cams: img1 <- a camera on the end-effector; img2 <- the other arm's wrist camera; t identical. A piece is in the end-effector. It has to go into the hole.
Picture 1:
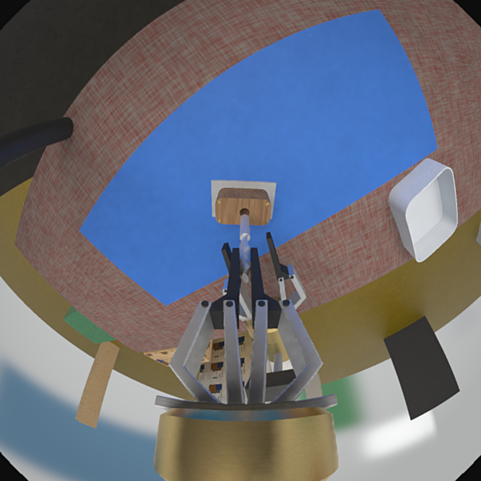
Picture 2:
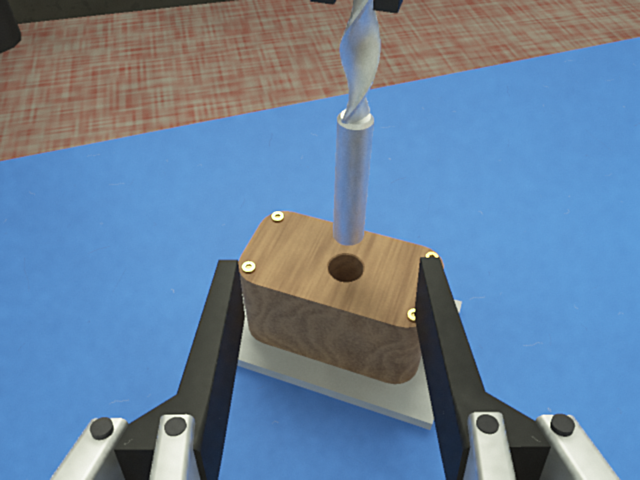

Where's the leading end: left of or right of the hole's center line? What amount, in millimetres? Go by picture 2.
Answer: Right, 0.2 mm
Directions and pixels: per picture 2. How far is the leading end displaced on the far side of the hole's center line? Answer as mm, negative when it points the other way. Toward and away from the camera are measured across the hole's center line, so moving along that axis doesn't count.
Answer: +0.7
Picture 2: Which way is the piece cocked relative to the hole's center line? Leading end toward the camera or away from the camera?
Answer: Toward
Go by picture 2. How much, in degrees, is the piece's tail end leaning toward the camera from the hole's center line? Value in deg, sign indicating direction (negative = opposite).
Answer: -2.5
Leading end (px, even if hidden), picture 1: (244, 218)
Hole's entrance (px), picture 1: (244, 212)
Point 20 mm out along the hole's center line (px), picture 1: (244, 220)
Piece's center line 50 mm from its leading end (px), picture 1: (245, 239)
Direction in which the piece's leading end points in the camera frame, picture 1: [0.01, -0.53, 0.85]
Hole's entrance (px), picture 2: (345, 267)
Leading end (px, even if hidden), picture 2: (348, 236)
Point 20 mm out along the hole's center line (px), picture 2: (347, 230)
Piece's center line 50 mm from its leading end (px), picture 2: (356, 111)
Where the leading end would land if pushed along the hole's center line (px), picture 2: (346, 266)
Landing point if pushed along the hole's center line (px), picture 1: (244, 212)
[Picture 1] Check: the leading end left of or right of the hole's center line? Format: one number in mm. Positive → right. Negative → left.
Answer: +0.1
